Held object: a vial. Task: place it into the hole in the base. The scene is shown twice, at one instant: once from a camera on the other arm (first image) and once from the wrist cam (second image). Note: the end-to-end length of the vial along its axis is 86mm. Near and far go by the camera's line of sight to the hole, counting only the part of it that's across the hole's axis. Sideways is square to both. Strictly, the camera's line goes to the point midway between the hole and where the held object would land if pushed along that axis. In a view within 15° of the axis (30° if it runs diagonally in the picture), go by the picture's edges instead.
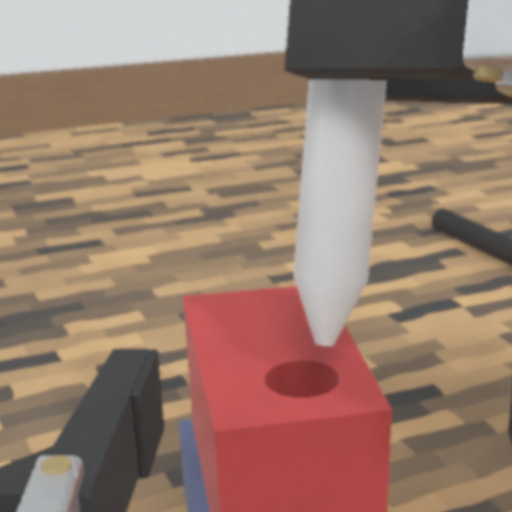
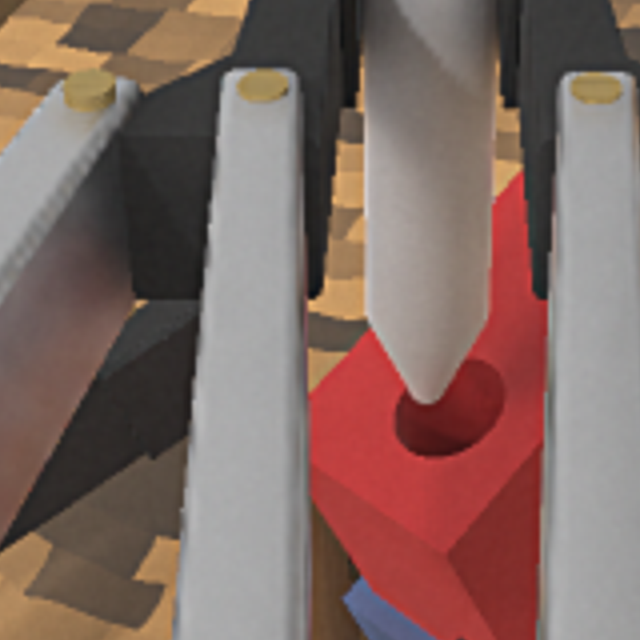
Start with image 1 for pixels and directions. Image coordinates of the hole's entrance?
[302, 378]
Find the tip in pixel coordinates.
[324, 344]
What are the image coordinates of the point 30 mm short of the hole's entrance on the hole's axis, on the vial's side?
[300, 251]
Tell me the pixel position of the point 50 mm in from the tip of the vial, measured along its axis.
[346, 102]
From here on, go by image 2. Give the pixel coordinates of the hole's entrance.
[449, 406]
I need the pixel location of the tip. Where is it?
[427, 392]
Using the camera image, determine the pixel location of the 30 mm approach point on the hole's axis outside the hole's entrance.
[368, 259]
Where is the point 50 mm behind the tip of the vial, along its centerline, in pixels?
[430, 67]
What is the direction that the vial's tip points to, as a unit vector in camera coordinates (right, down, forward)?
[-0.02, 0.89, 0.45]
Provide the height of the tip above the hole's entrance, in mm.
10 mm
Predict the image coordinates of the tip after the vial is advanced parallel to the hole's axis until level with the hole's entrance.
[452, 438]
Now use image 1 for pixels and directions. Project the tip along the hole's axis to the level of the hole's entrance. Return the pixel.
[324, 384]
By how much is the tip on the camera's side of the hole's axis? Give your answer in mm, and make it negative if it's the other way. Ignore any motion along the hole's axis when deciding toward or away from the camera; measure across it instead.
3
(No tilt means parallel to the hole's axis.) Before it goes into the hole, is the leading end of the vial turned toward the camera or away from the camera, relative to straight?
toward
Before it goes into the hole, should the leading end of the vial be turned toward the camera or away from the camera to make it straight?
away
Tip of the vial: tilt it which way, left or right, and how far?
5° to the right
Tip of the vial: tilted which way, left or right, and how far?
5° to the left
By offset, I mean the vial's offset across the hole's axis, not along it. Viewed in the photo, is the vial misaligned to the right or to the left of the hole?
Right
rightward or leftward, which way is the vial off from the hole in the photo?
rightward
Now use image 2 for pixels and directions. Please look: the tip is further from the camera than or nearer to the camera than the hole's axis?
nearer
